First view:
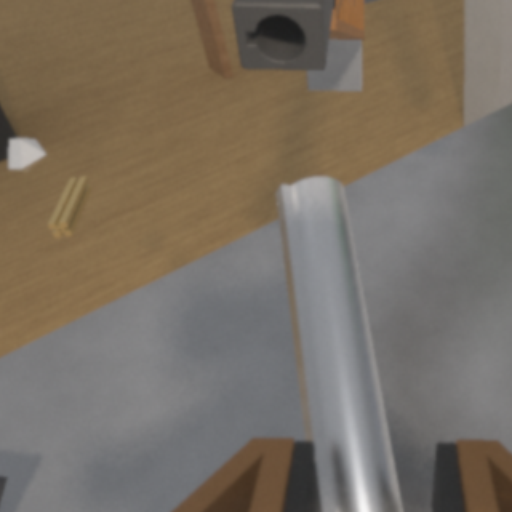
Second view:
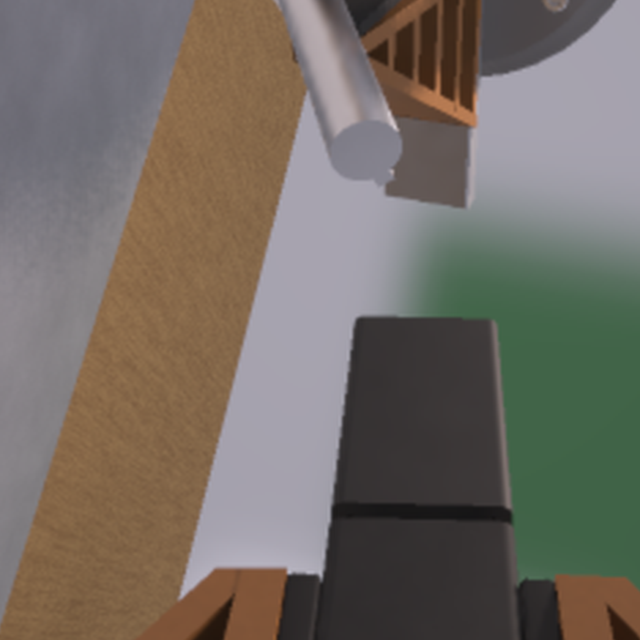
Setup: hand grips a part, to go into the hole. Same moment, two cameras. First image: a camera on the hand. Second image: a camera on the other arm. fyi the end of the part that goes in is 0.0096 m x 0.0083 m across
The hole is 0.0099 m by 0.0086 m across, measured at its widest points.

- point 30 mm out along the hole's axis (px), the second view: (427, 218)
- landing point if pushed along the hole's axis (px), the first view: (329, 76)
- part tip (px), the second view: (366, 151)
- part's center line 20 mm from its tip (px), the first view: (335, 326)

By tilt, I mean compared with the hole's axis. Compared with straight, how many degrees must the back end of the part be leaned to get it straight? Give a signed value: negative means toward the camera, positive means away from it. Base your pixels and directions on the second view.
+10°

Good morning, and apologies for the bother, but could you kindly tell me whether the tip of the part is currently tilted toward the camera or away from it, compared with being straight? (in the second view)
Away

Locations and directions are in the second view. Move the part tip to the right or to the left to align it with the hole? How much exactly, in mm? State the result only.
7.4 mm right

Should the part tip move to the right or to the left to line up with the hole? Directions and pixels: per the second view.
right
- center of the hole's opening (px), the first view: (280, 39)

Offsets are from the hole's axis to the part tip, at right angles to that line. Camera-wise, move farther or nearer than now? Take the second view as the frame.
Farther

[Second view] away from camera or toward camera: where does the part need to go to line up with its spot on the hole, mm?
away from camera, 7.5 mm

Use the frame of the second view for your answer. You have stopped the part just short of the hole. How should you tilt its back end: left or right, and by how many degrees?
Right, 16°

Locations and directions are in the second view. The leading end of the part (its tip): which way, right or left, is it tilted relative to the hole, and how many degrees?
Right, 16°
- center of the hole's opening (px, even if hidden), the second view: (424, 384)
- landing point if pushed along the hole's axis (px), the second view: (343, 307)

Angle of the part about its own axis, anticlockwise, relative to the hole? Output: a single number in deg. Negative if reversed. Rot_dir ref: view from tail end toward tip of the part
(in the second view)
-26
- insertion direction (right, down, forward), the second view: [-0.02, 0.48, -0.88]
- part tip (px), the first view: (315, 193)
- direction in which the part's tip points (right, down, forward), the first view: [-0.18, -0.86, 0.47]

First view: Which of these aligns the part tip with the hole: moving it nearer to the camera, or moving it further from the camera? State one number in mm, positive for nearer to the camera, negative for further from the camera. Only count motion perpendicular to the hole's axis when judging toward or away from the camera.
5.0
